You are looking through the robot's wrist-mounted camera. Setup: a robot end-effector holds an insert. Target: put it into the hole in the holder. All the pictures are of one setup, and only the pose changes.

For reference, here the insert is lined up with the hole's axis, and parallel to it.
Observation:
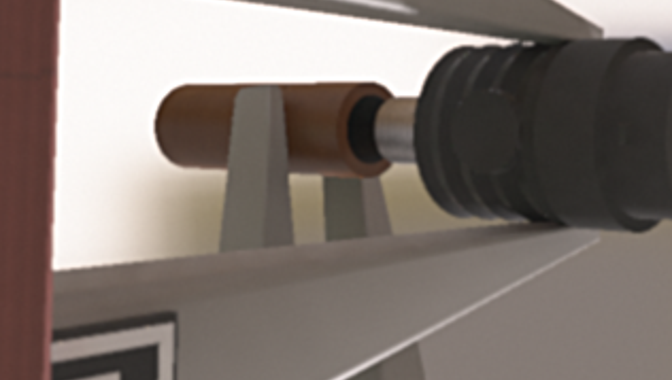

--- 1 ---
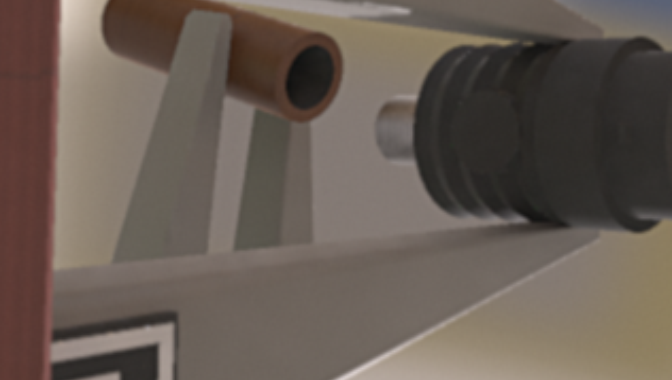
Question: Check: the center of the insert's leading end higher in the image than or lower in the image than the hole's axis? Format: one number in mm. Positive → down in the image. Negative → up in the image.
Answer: +3.9
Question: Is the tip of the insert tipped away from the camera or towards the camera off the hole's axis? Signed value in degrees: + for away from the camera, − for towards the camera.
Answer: +6
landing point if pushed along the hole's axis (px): (301, 96)
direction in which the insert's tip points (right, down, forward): [-0.85, 0.00, 0.53]

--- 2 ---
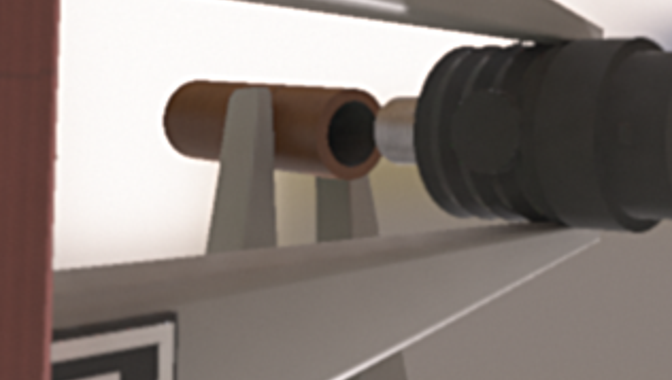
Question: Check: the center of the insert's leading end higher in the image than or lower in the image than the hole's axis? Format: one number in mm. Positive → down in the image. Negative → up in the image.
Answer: -1.5
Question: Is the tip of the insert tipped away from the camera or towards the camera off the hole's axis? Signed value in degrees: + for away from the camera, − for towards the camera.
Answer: -5
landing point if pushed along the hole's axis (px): (338, 124)
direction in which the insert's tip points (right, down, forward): [-0.85, 0.00, 0.53]
